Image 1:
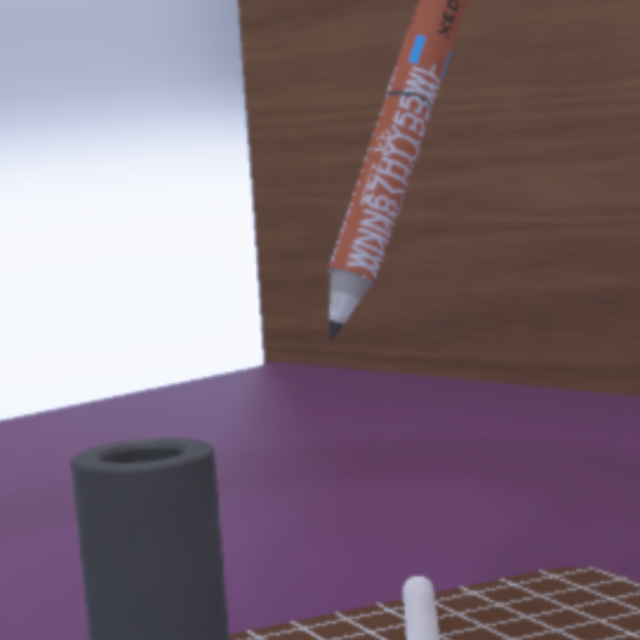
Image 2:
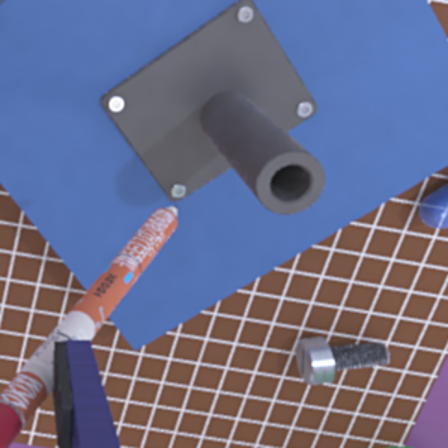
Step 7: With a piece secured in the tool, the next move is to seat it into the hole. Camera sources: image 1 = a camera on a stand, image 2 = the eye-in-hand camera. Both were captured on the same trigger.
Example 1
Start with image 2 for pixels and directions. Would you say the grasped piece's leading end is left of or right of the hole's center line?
left

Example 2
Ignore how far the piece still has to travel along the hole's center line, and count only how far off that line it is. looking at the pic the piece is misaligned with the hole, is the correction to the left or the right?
to the right

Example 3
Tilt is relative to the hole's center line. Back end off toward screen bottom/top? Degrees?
Toward screen bottom, 3°

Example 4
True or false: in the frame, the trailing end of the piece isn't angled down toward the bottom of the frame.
False

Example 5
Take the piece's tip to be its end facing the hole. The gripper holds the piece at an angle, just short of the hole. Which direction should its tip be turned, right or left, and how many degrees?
Left, 30 degrees

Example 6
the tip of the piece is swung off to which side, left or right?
right

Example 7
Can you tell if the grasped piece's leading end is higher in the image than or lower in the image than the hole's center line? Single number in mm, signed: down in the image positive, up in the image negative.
+3.2

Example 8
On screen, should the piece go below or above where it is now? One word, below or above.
above

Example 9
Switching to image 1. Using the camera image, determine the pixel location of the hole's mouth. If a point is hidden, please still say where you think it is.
[142, 452]

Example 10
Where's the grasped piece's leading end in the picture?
[331, 338]

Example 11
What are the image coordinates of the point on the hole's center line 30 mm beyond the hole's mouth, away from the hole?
[124, 253]

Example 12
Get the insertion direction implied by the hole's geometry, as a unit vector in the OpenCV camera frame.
[0.09, 0.96, 0.27]

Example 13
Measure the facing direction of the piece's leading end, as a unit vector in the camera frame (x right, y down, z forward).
[-0.32, 0.95, -0.05]

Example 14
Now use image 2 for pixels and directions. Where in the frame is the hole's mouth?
[290, 184]

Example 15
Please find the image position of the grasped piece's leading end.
[175, 206]

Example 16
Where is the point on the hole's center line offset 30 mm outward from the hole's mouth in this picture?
[327, 222]

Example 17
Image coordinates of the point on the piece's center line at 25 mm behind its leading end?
[147, 241]

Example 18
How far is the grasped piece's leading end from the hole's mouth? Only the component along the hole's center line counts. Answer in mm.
11.7 mm

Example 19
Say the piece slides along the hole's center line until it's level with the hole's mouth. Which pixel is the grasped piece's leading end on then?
[167, 192]

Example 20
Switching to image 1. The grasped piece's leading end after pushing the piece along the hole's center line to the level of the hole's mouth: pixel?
[335, 408]

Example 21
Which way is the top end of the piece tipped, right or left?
It's tipped right.

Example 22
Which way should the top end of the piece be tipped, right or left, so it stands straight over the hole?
It should be tipped left.
